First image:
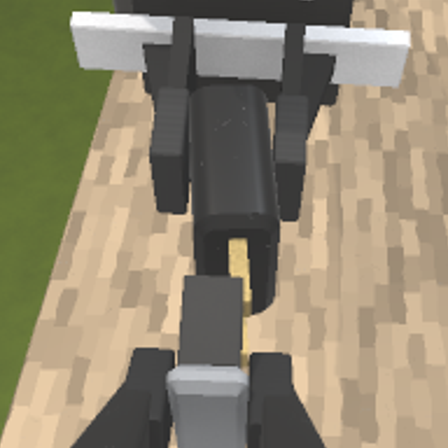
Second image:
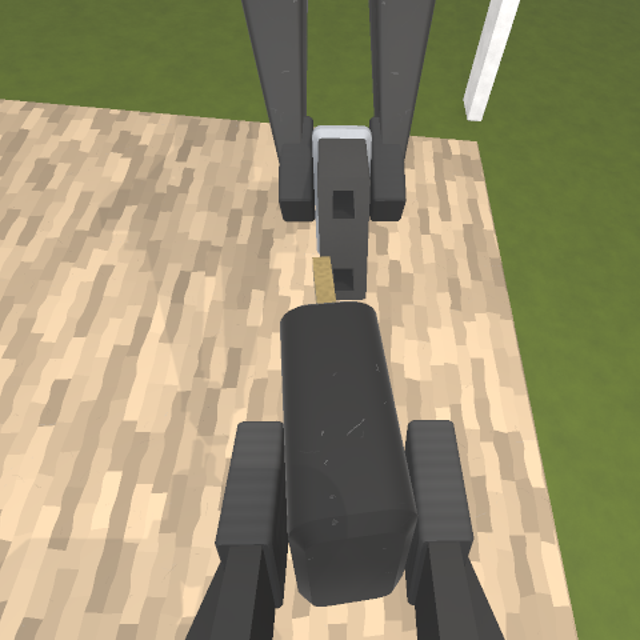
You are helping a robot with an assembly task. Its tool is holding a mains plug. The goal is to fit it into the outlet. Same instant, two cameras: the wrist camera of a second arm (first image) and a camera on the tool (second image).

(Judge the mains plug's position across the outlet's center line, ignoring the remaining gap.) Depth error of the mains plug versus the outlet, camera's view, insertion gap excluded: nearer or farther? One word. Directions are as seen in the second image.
farther
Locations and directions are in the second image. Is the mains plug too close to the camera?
No.
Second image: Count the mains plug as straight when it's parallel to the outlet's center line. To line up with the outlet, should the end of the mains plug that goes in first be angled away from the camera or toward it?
away
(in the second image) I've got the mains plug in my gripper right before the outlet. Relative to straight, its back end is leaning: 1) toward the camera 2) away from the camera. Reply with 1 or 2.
2
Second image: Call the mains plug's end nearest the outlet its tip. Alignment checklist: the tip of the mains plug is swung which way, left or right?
left
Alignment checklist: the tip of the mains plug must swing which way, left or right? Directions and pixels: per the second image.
right
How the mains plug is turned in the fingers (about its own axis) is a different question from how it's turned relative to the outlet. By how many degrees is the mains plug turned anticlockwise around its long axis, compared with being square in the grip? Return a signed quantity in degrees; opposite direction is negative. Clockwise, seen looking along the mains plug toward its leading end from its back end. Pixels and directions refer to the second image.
0
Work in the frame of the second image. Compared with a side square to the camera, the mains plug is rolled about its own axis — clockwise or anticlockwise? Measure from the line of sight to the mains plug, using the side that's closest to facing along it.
clockwise
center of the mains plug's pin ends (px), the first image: x=240, y=338
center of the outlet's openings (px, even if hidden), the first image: x=215, y=321
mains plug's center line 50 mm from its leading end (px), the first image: x=229, y=172
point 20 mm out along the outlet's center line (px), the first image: x=220, y=240
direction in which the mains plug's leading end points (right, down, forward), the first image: [0.06, 0.85, -0.52]
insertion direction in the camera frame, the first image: [-0.03, 0.89, -0.45]
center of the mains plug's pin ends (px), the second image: x=322, y=297
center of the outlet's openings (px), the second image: x=343, y=244
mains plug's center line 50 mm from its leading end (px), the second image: x=345, y=498
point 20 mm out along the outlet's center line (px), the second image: x=345, y=302
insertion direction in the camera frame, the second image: [-0.06, -0.65, 0.75]
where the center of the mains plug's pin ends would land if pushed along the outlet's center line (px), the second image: x=322, y=288
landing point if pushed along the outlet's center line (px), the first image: x=240, y=351
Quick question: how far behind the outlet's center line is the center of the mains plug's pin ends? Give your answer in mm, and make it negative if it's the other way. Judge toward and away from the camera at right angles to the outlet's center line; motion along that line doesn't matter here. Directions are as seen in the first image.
14
